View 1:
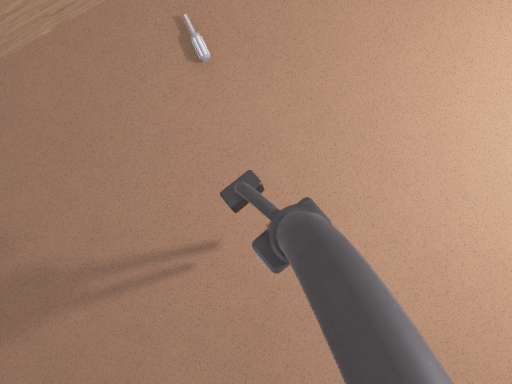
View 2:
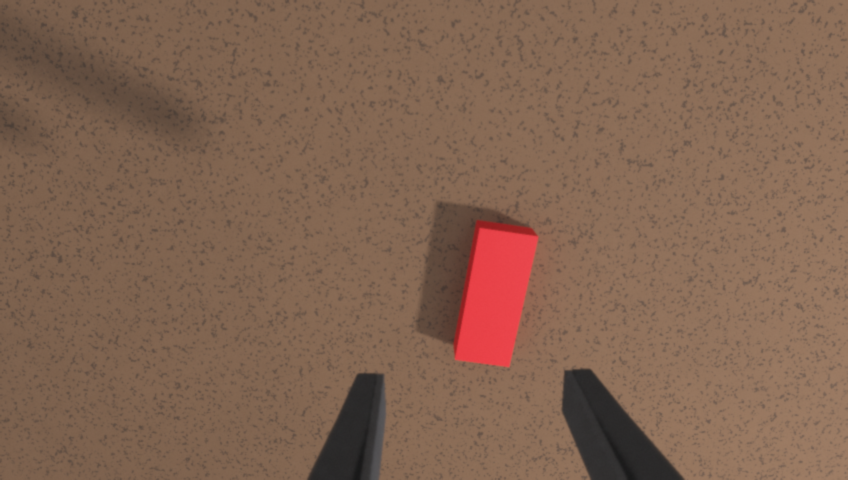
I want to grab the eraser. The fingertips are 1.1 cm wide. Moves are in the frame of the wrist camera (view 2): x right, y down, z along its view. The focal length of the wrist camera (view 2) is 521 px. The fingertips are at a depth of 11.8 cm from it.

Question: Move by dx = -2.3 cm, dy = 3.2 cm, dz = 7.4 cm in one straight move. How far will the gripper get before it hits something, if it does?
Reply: All the way

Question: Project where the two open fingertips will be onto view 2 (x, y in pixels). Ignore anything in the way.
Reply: (337, 421) and (446, 419)

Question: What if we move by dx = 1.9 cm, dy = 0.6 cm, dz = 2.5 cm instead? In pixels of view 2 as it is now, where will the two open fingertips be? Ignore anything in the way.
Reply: (462, 389) and (608, 387)

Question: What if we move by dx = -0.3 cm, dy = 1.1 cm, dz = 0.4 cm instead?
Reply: (372, 436) and (543, 433)
